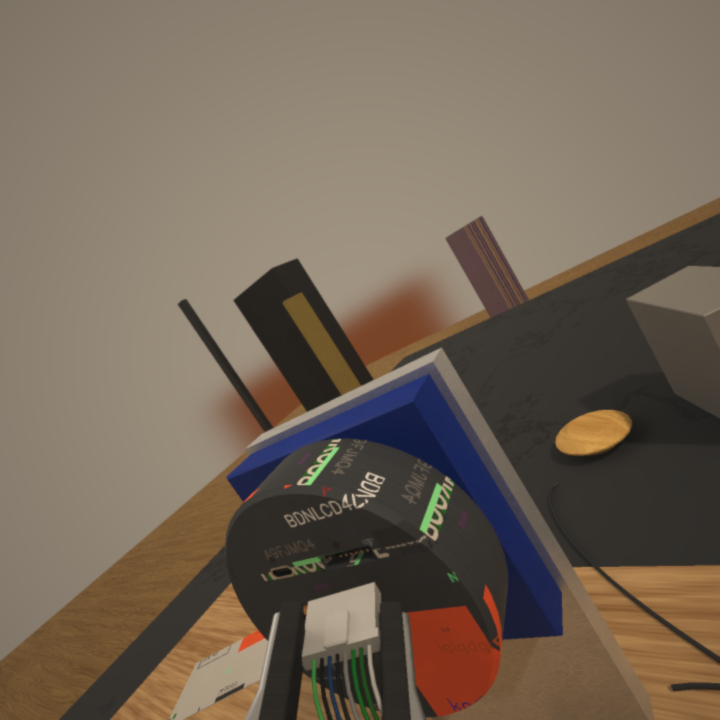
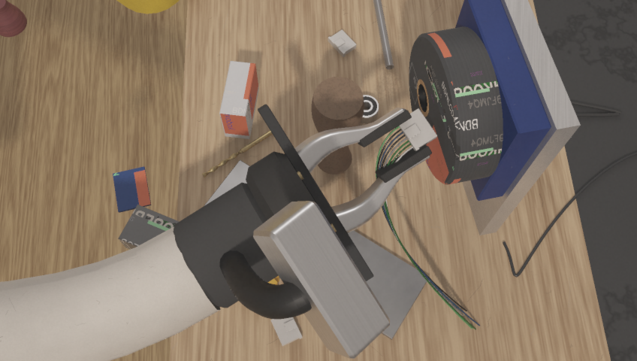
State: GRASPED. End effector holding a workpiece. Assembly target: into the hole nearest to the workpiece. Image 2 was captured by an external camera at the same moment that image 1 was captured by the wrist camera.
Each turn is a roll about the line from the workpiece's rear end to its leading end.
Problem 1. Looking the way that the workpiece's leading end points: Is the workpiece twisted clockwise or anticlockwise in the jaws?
Anticlockwise

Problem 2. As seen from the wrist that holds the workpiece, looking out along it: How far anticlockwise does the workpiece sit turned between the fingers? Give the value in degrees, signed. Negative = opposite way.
22

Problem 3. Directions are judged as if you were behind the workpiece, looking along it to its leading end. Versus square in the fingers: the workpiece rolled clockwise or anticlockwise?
Anticlockwise
